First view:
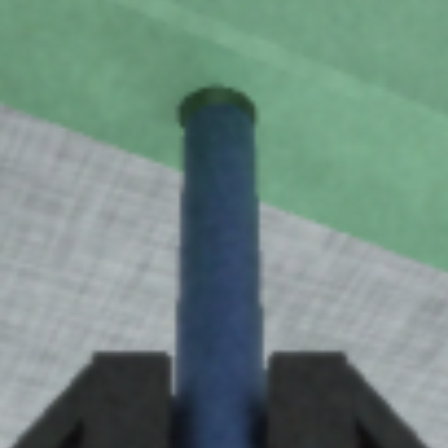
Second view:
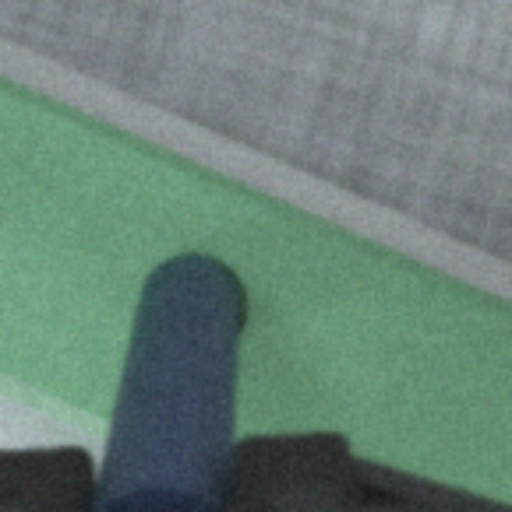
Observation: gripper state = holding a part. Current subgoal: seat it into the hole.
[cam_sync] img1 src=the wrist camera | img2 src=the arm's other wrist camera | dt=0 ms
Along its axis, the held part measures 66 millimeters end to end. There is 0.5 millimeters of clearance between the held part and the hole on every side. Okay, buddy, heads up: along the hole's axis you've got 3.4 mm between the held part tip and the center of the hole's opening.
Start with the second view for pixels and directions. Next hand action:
Tilt the part's tail end 20 degrees up in the image, pivoting on its tip. Then slide it straight in.
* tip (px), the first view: (219, 136)
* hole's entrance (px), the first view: (217, 115)
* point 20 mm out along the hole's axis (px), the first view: (212, 256)
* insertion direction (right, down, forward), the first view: [0.02, -0.78, 0.63]
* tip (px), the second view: (188, 303)
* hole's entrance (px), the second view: (193, 307)
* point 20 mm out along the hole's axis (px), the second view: (188, 262)
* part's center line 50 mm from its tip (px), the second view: (167, 478)
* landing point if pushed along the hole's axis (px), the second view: (189, 310)
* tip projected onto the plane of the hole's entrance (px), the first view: (220, 114)
